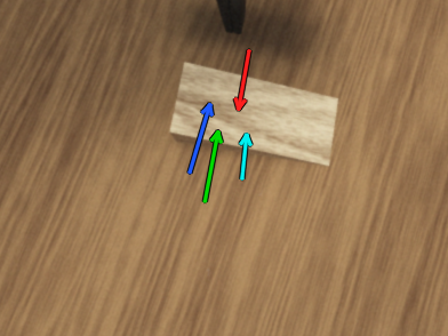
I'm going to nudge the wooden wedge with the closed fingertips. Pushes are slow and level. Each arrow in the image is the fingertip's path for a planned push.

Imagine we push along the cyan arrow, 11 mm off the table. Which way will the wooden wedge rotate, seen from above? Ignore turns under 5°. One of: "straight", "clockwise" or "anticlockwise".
anticlockwise
